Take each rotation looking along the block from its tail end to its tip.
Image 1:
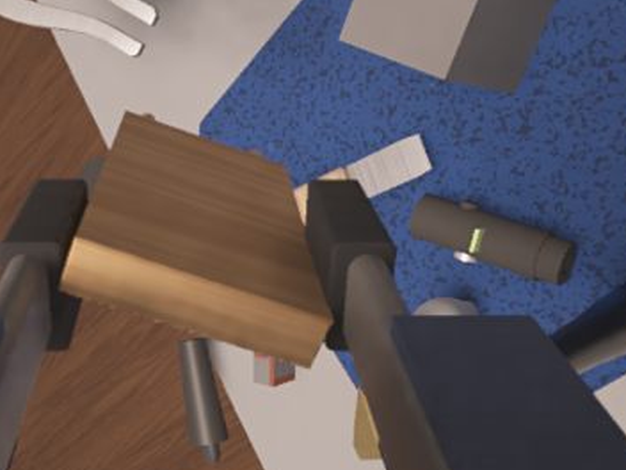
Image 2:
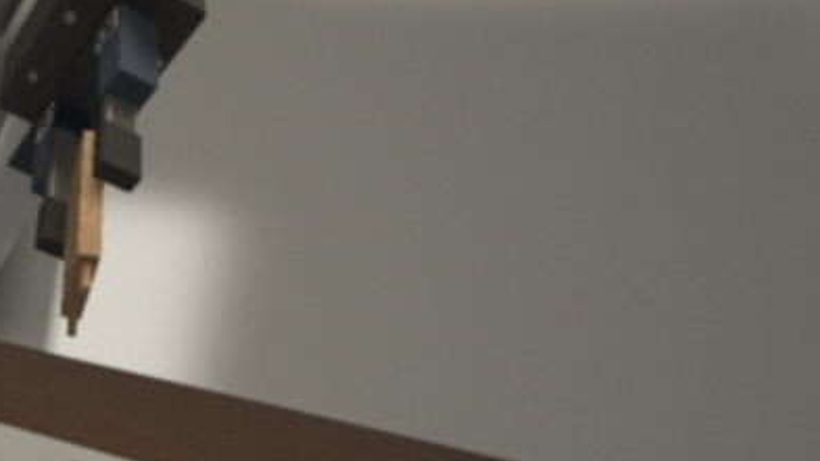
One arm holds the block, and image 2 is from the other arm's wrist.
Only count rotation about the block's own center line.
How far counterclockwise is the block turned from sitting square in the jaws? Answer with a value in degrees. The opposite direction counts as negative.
-20

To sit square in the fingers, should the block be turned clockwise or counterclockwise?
counterclockwise
